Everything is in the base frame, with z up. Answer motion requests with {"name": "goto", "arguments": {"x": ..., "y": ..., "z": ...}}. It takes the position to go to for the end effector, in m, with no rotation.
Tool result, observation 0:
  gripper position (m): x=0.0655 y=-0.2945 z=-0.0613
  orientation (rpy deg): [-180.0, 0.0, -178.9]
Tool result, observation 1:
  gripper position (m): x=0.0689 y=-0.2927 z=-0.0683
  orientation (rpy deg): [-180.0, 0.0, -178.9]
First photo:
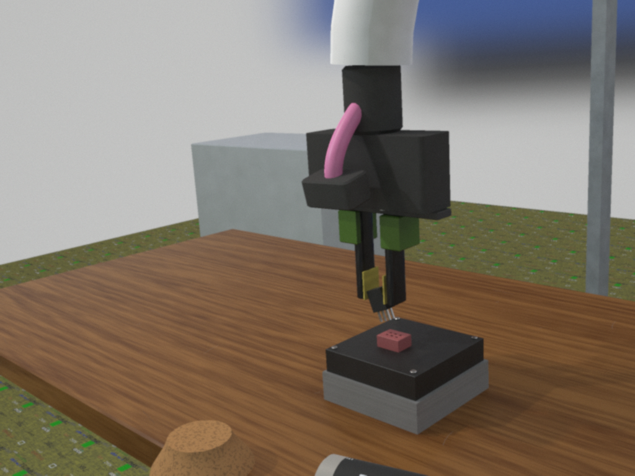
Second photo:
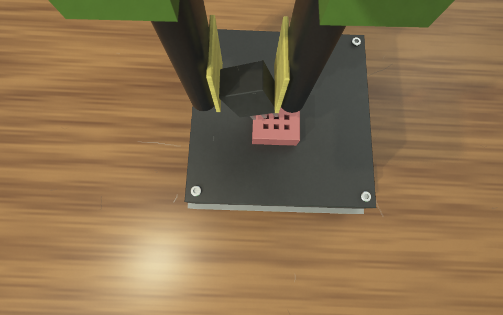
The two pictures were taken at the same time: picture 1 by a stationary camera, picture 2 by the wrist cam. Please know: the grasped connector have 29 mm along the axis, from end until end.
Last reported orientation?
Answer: [-180.0, 0.0, -178.9]
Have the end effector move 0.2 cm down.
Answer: {"name": "goto", "arguments": {"x": 0.0689, "y": -0.2927, "z": -0.0703}}
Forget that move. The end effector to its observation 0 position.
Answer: {"name": "goto", "arguments": {"x": 0.0655, "y": -0.2945, "z": -0.0613}}
